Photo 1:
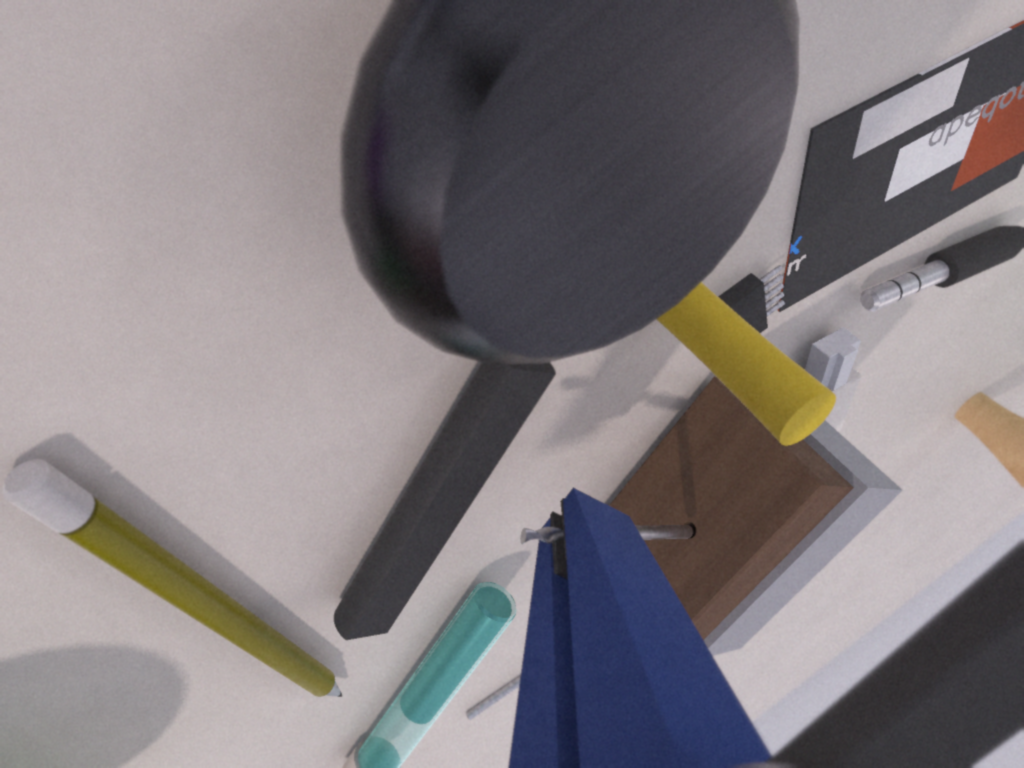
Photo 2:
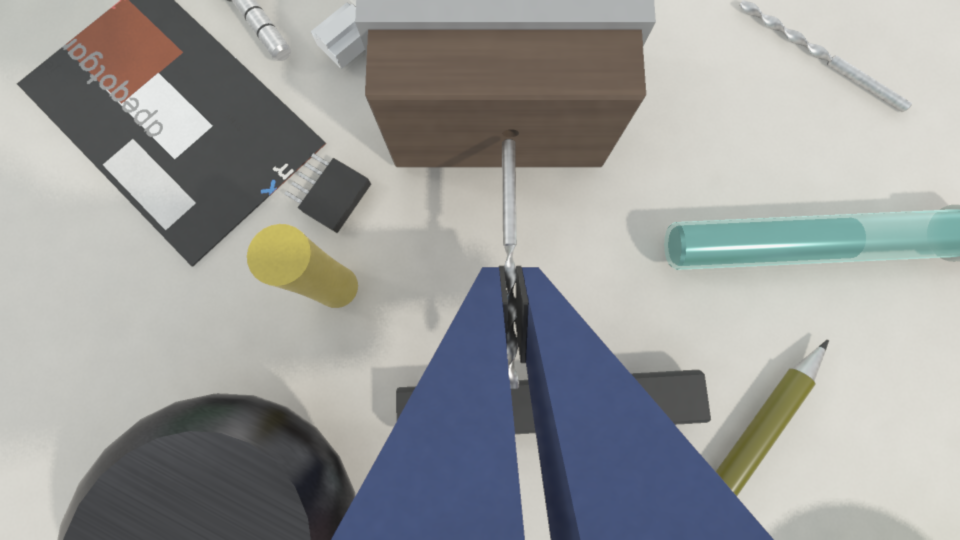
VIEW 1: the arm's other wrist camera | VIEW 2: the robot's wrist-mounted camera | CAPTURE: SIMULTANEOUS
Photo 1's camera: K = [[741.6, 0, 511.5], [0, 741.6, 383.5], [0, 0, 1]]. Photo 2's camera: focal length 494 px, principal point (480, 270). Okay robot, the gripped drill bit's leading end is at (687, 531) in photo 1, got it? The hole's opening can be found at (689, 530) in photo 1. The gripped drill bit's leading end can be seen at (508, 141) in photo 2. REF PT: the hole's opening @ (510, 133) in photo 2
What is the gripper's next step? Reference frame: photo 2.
Shift the gripped drill bit 0.6 mm right and 1.0 mm farther from the camera. Then push it straight in.
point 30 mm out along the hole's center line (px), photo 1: (620, 531)
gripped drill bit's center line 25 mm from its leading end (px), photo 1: (630, 533)
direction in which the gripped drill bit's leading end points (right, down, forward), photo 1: [0.70, 0.12, 0.70]
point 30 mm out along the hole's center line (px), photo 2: (512, 246)
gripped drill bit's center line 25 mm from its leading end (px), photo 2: (509, 236)
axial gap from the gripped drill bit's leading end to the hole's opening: 2.6 mm
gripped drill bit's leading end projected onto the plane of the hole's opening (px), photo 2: (508, 131)
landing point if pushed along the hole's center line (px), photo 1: (692, 531)
